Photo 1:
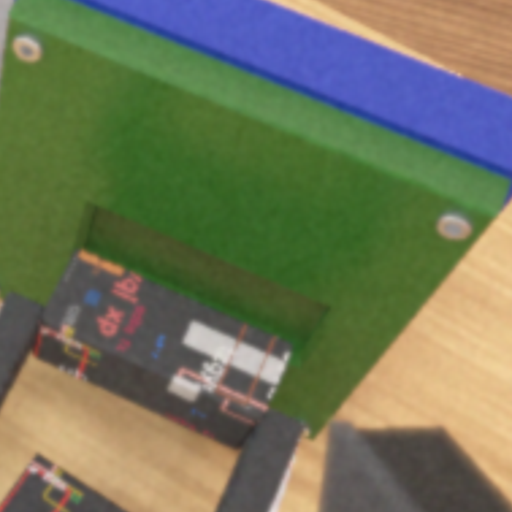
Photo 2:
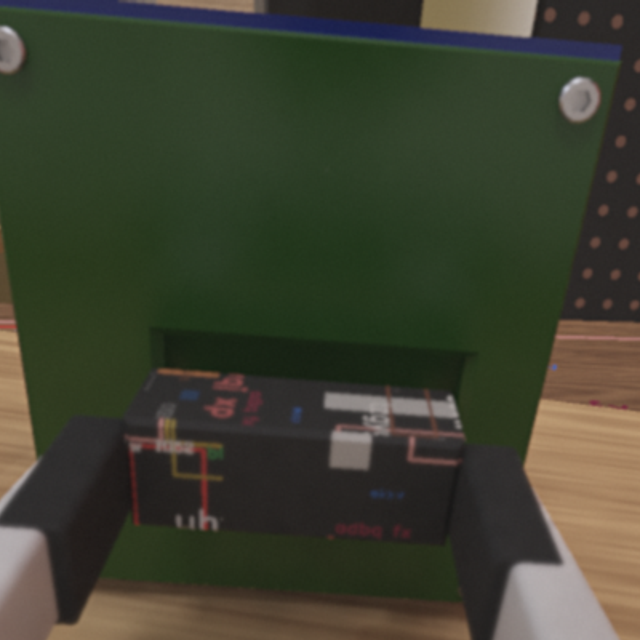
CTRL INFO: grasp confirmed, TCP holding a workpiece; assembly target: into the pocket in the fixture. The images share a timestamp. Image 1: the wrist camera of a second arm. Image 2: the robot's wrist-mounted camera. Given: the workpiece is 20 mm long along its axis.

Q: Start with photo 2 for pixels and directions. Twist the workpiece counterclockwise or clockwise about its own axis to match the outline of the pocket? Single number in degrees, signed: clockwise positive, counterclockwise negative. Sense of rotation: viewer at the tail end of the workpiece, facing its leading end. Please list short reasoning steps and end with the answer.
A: Across its leading end, its midline runs from (161, 418) to (435, 438)
Matched to the pocket, that would run from (161, 418) to (435, 438)
So it's rolled about 0°
=> 0

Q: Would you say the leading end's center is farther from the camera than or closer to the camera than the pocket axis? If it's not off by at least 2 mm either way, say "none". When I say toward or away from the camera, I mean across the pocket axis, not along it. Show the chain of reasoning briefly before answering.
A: Photo 2: leading end at (299, 428), pocket at (311, 410)
Photo 1: leading end at (175, 314), pocket at (196, 287)
Let g be the gap along the axis, d the offset away from photo 2's camera, and s the offset to the right in photo 2
s ≈ -1.7 mm
In photo 2 it looks 3.3 mm out along the axis: 0.43 g + 0.9 d + 0.01 s = 3.3
In photo 1 it looks 7.4 mm out along the axis: 0.84 g + 0.53 d + 0.02 s = 7.4
Solving: g = 9.3 mm, d = -0.8 mm
=> none

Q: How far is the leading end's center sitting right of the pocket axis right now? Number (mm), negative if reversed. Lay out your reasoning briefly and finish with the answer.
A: Leading end at (299, 428), pocket at (311, 410)
Gap along the axis ≈ 9.2 mm
Pushed straight in, it lands at (302, 406)
Its miss has a component of 9.3 px left
Scale that way ≈ 5.33 px/mm
Offset = 9.3 / 5.33 = 1.7 mm
=> -1.7

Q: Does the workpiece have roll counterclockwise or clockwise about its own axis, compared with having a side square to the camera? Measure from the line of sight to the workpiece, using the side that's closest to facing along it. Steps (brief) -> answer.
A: Across its leading end, its midline runs from (161, 418) to (435, 438)
Square to the camera, that would run from (161, 410) to (434, 446)
So it's rolled about 4° counterclockwise
=> counterclockwise

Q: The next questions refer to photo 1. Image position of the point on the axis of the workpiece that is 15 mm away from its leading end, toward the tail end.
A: (149, 368)

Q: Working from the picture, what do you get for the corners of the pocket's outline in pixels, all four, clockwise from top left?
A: (93, 208), (329, 312), (295, 361), (77, 264)

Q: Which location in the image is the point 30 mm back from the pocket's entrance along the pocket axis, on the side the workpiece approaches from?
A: (145, 394)

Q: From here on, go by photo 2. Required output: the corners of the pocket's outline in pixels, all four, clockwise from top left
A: (160, 338), (467, 361), (447, 476), (166, 455)

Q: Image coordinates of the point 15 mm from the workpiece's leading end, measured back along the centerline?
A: (294, 470)

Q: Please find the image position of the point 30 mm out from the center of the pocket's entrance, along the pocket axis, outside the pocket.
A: (302, 494)

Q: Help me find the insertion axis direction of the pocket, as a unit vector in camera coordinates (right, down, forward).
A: [0.01, -0.51, 0.86]

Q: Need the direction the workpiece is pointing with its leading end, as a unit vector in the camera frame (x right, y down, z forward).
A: [0.01, -0.51, 0.86]

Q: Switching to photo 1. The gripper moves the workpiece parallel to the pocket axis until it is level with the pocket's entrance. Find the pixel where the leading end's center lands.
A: (190, 282)

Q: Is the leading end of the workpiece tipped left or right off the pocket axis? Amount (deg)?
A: 0°
